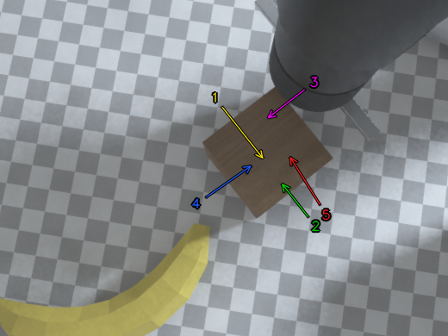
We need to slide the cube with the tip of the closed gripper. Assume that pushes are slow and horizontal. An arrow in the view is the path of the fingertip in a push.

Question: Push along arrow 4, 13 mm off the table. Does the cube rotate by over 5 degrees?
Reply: No.
